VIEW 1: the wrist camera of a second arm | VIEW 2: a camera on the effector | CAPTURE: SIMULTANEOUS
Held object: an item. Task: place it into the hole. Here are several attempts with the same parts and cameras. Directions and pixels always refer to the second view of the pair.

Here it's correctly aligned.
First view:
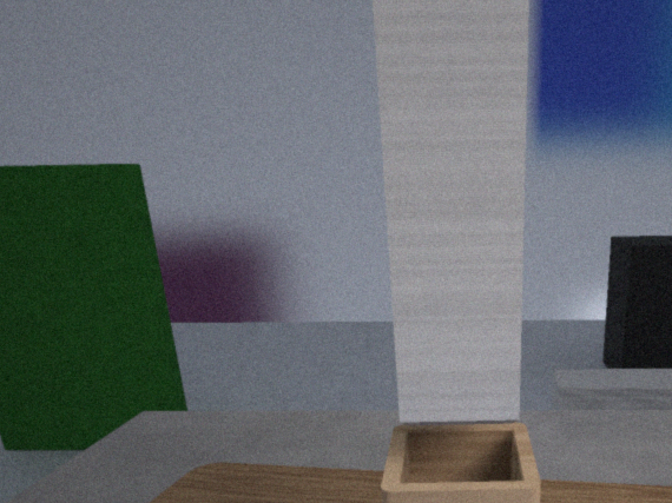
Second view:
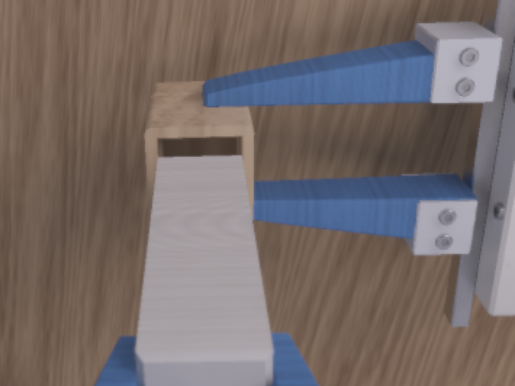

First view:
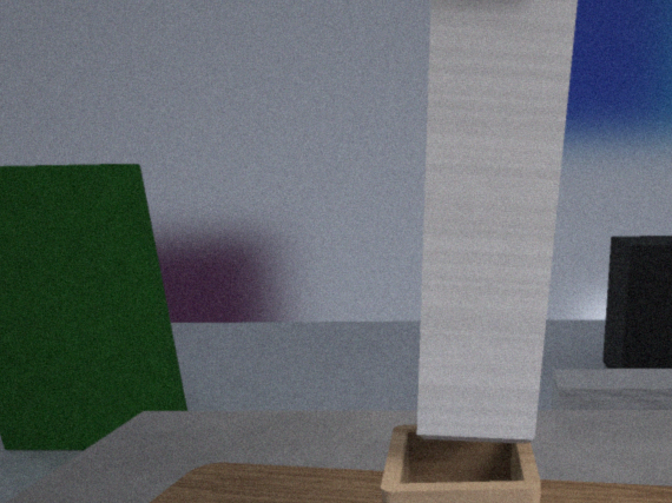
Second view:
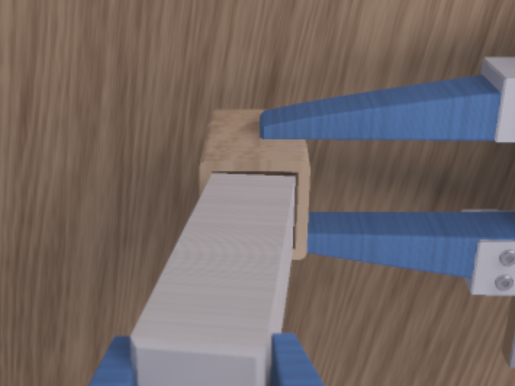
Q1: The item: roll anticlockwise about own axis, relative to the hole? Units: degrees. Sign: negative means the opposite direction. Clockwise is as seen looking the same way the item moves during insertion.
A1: 0.0
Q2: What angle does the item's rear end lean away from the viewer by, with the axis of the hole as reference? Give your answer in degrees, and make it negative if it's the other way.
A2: -4.1
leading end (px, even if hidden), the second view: (253, 211)
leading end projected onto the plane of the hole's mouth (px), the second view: (253, 202)

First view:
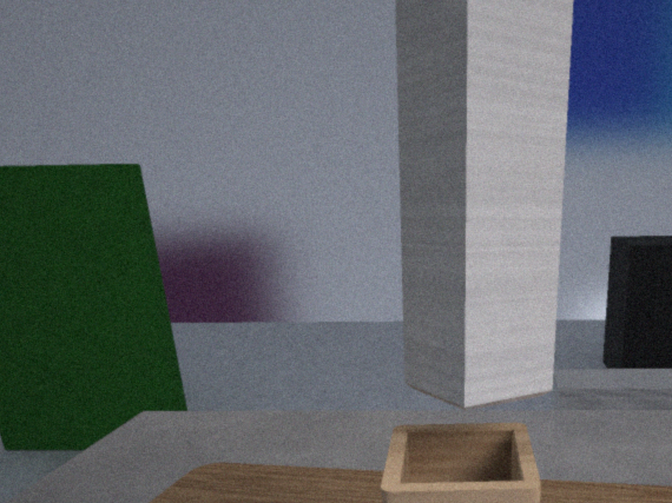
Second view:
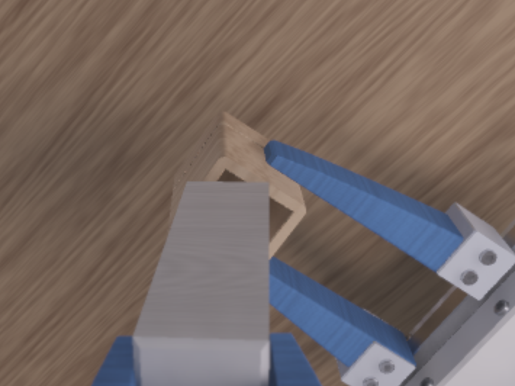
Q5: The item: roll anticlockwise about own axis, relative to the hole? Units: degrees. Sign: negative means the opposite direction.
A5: 34.5
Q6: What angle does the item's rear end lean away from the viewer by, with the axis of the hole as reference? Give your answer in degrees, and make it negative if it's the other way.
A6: -4.6
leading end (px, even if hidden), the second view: (228, 218)
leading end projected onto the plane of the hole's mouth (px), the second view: (227, 202)
